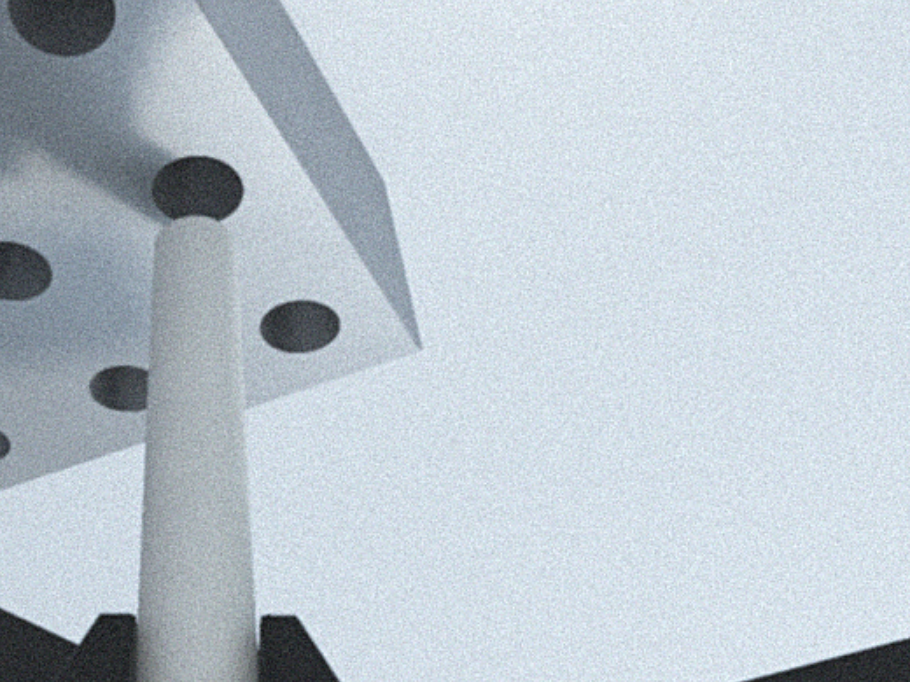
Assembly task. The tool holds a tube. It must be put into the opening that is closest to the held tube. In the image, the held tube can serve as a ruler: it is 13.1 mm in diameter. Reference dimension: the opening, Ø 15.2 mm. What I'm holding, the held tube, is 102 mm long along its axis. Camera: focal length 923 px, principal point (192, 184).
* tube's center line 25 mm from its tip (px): (195, 368)

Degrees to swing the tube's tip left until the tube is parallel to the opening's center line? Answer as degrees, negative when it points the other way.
-1
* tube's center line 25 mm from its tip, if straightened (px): (193, 368)
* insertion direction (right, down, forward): [0.01, -0.65, 0.76]

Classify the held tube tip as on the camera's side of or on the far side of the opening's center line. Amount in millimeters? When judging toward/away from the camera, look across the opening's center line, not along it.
4 mm to the far side

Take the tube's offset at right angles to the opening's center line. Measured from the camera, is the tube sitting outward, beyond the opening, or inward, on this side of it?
Outward
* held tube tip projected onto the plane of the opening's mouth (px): (195, 208)
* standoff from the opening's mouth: 8 mm

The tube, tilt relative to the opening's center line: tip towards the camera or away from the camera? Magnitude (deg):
0 degrees
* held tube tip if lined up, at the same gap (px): (197, 225)
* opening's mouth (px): (197, 191)
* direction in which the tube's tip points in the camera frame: [0.00, -0.65, 0.76]
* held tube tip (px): (195, 243)
